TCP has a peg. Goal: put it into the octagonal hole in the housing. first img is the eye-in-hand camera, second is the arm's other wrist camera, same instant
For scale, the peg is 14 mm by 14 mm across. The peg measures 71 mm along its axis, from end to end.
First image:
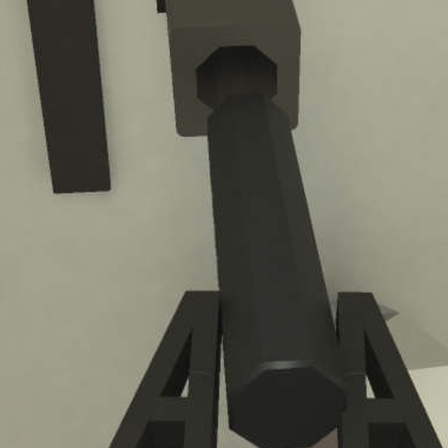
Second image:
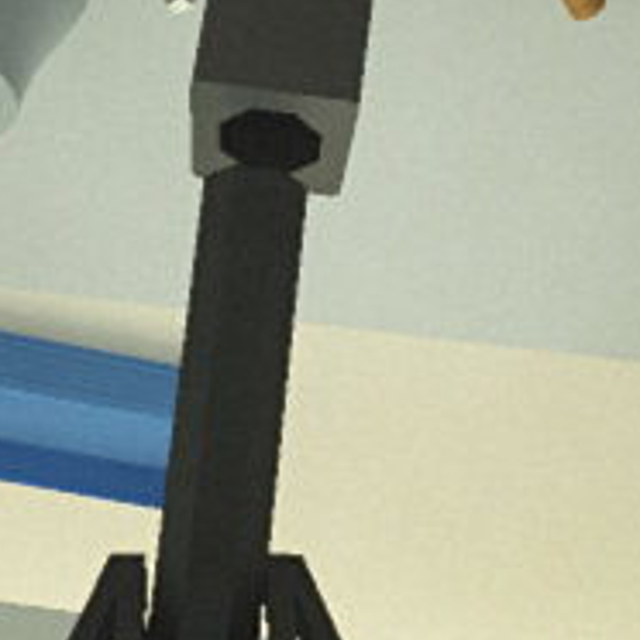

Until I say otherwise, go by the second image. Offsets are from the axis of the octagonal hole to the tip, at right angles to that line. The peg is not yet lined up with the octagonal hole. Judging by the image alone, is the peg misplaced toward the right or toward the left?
Toward the left
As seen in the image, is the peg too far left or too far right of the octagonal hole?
Too far left
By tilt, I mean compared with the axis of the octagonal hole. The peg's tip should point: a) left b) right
b
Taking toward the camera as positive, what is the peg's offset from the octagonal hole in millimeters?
4 mm
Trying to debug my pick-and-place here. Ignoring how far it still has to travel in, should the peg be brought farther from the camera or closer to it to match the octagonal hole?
Farther
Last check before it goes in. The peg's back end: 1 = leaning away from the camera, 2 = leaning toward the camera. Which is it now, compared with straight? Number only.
1
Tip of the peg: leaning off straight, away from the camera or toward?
Toward
